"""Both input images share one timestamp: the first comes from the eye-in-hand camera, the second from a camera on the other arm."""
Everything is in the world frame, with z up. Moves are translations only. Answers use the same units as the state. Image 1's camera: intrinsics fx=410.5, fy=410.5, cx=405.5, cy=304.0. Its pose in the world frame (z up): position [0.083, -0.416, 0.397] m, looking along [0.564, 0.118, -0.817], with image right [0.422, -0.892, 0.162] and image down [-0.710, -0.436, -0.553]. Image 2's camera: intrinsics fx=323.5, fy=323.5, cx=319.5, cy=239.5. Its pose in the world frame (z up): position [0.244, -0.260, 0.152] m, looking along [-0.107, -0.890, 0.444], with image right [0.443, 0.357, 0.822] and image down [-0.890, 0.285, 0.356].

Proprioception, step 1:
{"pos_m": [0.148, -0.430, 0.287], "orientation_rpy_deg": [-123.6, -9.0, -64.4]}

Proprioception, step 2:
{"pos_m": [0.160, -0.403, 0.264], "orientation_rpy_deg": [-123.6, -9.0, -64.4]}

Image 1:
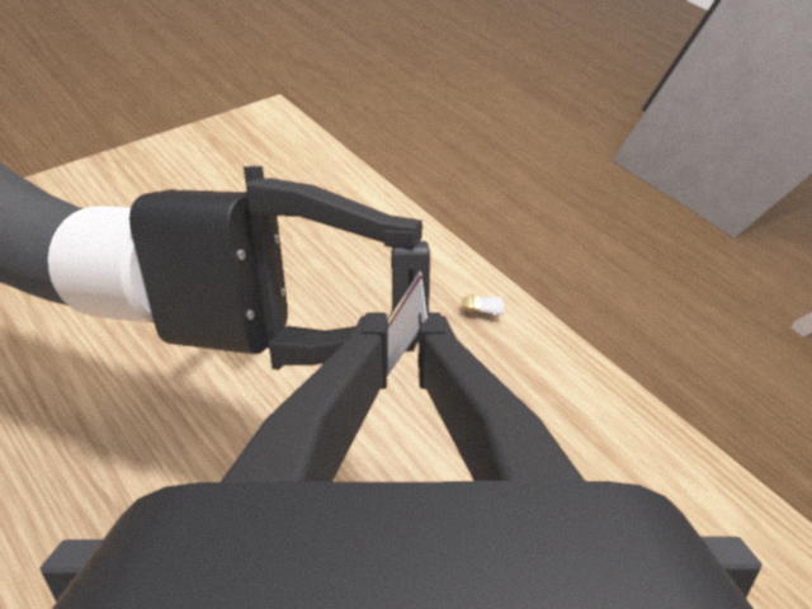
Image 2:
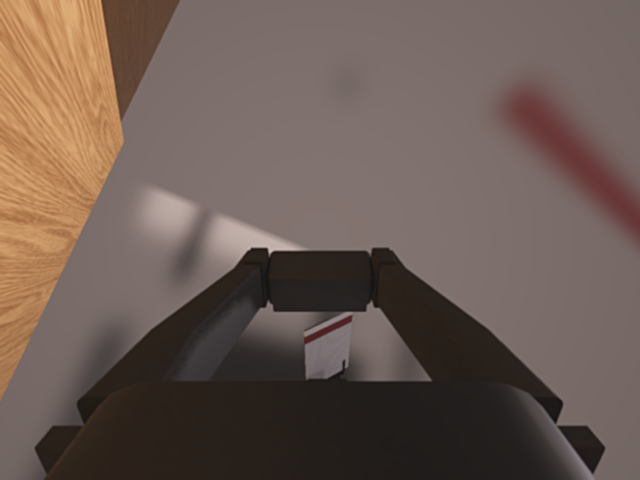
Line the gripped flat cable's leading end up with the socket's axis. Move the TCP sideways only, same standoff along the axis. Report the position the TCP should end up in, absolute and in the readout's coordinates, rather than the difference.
[0.159, -0.408, 0.261]
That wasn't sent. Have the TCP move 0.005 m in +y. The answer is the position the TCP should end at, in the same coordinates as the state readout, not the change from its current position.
[0.160, -0.398, 0.264]
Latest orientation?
[-123.6, -9.0, -64.4]
